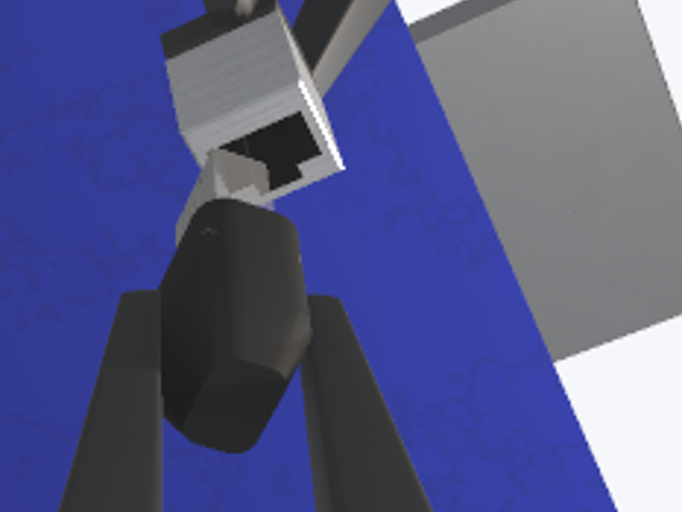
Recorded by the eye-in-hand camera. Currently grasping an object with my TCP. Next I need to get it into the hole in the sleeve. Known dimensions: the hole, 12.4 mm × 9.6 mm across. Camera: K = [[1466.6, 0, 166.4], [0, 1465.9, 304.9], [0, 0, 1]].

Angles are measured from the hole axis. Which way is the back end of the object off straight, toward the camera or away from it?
Toward the camera, by 7°.
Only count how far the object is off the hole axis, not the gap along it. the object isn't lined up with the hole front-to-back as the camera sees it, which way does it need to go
back, away from the camera
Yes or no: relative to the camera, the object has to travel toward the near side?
No
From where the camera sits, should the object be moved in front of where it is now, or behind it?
behind
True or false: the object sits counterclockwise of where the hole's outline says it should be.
True.
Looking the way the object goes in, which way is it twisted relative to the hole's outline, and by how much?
Counterclockwise, 44°
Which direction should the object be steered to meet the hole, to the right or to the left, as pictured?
It should be steered to the right.
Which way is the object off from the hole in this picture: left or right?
left
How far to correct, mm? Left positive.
-6 mm
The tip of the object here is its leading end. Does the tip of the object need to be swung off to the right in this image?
No.
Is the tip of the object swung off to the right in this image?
Yes.
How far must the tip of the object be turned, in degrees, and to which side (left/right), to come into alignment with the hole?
5 degrees, left
